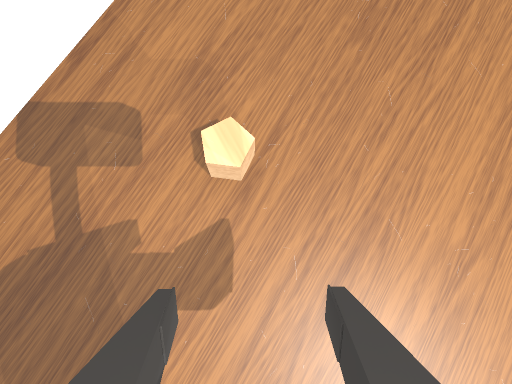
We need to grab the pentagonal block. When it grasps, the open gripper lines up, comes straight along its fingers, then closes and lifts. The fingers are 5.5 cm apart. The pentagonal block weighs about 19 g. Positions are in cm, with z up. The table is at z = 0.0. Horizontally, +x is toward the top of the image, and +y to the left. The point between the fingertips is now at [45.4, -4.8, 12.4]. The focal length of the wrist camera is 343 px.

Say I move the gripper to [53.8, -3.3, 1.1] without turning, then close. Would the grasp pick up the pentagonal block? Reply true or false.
true

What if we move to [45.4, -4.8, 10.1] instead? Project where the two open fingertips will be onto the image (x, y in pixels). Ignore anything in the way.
[187, 300] and [315, 298]

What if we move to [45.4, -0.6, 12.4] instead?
[62, 304] and [213, 302]

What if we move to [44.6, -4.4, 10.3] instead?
[176, 322] and [307, 320]

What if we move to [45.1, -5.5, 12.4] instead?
[194, 315] and [344, 312]

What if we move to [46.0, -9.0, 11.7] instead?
[289, 288] and [428, 286]

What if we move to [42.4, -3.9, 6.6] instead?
[180, 359] and [288, 357]

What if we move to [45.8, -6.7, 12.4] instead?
[227, 293] and [375, 291]
